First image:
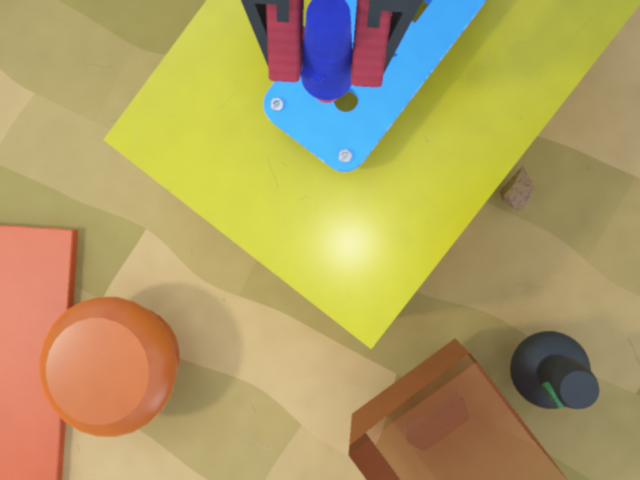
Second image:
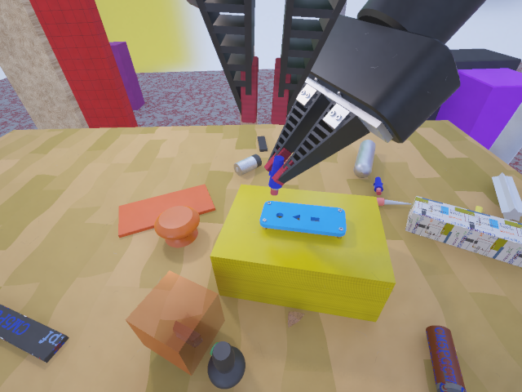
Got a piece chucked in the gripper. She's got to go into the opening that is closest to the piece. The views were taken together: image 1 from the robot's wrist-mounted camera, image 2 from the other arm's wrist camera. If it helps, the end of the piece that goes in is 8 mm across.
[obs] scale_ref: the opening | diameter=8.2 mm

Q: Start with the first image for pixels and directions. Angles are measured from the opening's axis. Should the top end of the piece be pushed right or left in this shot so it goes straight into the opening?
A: Left.
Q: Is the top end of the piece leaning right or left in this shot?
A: Right.
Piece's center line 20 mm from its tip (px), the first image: (327, 60)
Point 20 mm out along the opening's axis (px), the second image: (280, 201)
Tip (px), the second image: (274, 193)
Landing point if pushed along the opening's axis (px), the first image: (333, 114)
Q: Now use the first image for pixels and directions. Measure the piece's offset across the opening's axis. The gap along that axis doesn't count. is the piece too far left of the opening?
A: yes
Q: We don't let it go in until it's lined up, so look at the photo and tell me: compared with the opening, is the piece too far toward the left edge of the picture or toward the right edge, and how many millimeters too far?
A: Toward the left edge, 4 mm
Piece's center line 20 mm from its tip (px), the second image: (276, 177)
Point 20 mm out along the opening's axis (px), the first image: (343, 82)
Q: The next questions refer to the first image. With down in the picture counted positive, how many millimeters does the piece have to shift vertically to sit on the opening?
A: -5 mm
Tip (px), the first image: (327, 89)
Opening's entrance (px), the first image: (346, 99)
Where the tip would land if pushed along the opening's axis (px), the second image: (274, 214)
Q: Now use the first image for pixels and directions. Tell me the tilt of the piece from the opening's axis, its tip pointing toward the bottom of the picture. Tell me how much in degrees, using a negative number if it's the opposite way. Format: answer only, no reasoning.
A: 5
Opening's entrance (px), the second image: (279, 215)
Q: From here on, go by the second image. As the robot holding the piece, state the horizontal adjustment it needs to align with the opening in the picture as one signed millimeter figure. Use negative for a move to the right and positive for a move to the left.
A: -6 mm
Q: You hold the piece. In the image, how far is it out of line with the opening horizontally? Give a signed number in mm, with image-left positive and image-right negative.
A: +6 mm
